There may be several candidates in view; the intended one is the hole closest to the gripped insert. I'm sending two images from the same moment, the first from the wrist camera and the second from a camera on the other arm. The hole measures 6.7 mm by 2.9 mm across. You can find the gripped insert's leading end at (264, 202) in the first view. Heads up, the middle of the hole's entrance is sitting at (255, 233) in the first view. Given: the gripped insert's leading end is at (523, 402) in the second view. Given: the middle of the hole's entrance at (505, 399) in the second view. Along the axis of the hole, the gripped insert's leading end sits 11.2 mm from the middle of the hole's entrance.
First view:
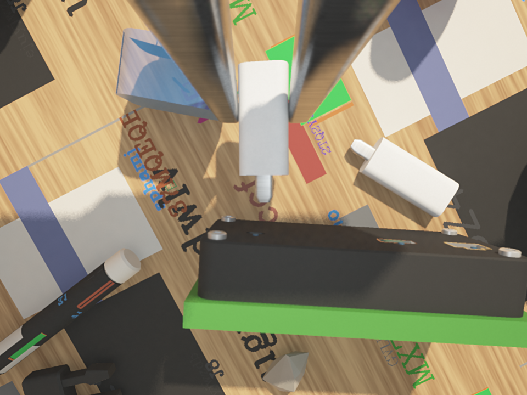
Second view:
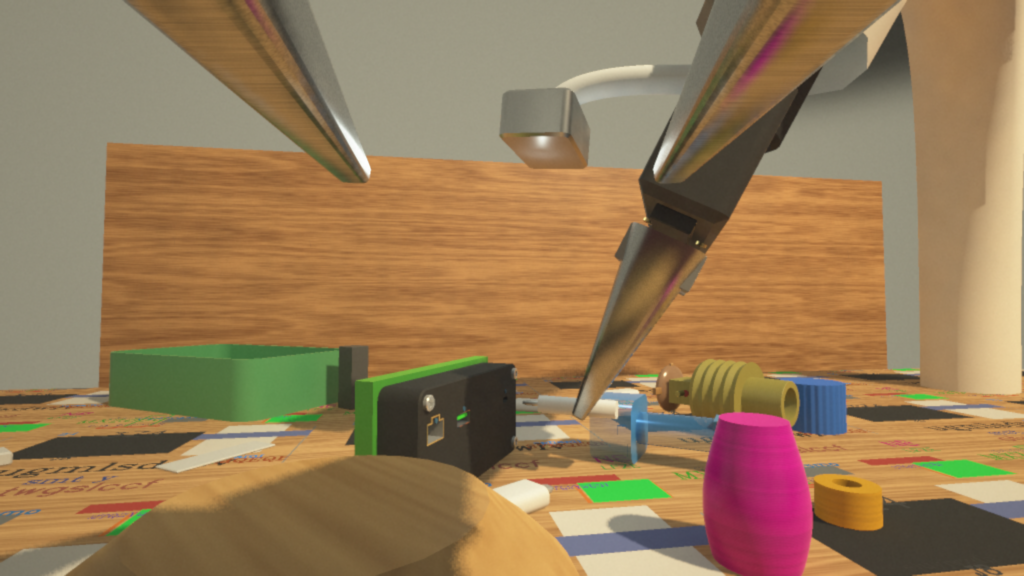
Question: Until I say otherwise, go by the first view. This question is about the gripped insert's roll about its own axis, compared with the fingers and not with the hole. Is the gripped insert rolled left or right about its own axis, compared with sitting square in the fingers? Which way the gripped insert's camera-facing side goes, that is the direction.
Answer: Left
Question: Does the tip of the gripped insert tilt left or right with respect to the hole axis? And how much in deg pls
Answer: Right, 4°
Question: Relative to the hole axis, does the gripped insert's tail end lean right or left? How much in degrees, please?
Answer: Left, 4°
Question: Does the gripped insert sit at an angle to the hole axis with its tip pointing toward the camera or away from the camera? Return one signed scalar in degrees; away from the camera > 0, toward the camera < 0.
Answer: -1
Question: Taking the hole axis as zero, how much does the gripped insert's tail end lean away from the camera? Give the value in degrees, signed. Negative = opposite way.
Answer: +1
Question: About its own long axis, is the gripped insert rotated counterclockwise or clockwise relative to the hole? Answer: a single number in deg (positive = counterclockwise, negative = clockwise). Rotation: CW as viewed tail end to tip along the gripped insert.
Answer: -10
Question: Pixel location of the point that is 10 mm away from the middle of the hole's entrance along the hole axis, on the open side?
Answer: (257, 205)
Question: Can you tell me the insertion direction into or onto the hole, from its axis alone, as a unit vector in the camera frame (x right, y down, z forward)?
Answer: [-0.06, 0.99, 0.08]
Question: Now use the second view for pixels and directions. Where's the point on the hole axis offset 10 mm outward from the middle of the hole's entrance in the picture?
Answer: (522, 400)
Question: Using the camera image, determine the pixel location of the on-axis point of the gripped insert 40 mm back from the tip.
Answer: (600, 408)
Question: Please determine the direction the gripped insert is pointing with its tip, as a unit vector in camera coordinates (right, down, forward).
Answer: [-0.96, -0.01, 0.29]
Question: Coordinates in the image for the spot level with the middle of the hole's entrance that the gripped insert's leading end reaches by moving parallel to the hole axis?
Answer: (503, 400)
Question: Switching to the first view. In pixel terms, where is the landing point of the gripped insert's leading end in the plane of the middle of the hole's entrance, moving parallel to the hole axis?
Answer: (262, 233)
